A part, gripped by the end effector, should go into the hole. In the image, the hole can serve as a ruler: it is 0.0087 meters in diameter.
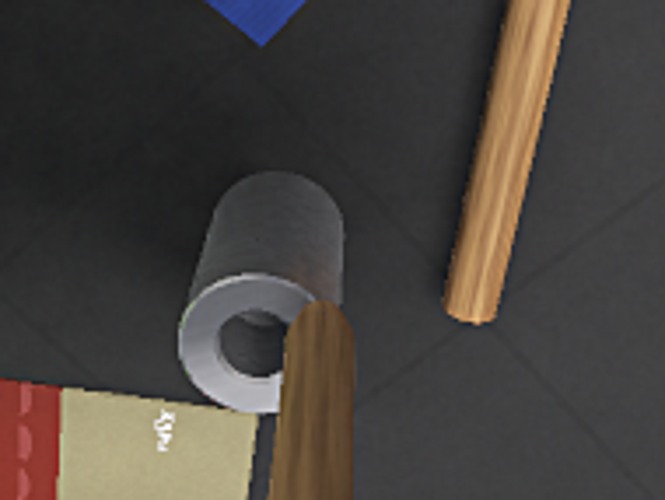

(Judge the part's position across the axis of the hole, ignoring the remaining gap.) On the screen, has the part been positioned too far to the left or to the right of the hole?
It has been positioned too far to the right.
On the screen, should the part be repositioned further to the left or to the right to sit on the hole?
It should be repositioned further to the left.
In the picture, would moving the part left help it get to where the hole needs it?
Yes
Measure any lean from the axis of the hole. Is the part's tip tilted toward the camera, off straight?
Yes.
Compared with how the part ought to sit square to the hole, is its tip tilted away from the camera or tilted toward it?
Toward it
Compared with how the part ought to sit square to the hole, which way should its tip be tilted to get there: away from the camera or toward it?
Away from the camera
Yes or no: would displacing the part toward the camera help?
No
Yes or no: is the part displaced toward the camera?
Yes
